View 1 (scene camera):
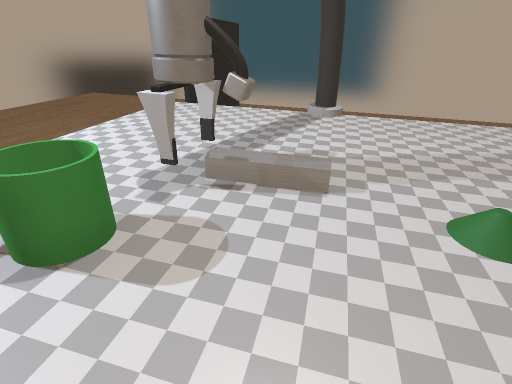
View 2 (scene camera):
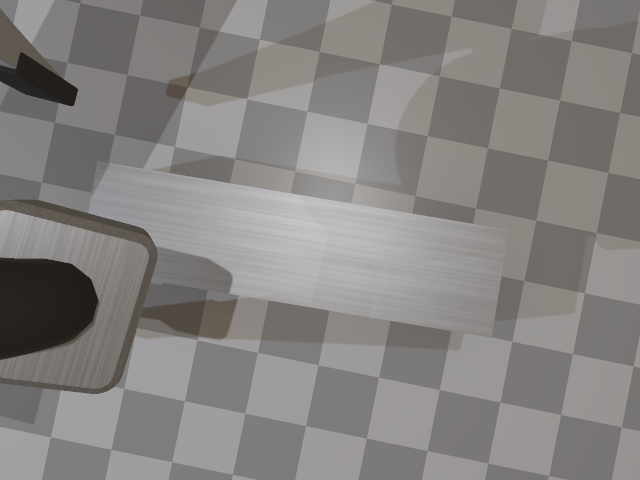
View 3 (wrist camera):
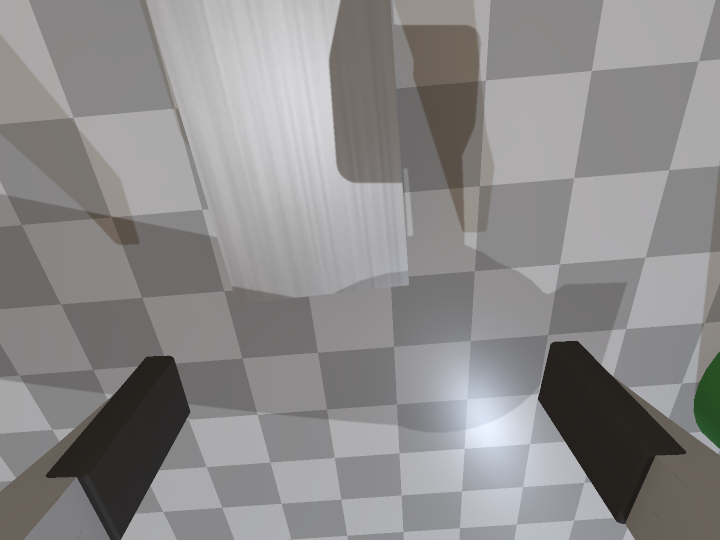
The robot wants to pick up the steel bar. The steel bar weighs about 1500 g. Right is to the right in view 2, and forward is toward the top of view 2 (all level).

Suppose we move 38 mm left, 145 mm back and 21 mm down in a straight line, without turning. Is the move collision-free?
No
